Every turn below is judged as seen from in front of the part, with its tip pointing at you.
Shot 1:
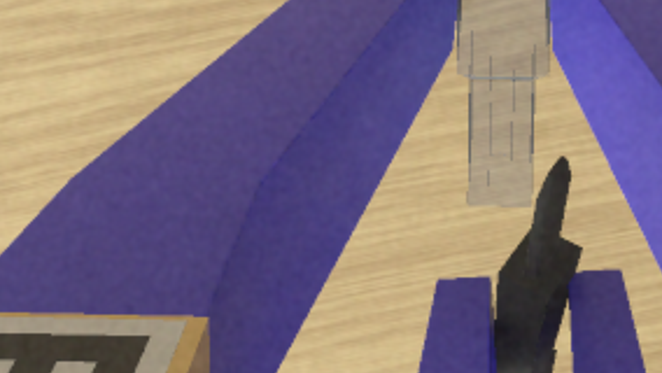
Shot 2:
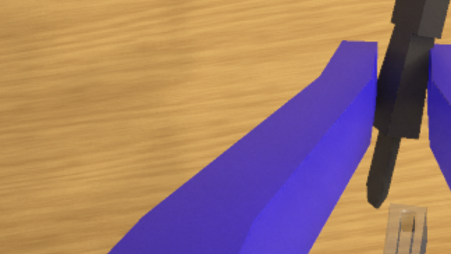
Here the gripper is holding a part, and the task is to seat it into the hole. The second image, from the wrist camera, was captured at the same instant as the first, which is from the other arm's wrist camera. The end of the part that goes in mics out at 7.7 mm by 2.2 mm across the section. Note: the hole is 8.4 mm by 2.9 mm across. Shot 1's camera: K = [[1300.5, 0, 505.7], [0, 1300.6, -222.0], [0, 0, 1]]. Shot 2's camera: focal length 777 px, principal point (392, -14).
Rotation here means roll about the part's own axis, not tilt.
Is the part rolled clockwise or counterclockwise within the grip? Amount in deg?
28 degrees clockwise
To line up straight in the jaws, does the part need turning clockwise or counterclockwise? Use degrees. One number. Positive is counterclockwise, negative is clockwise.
28
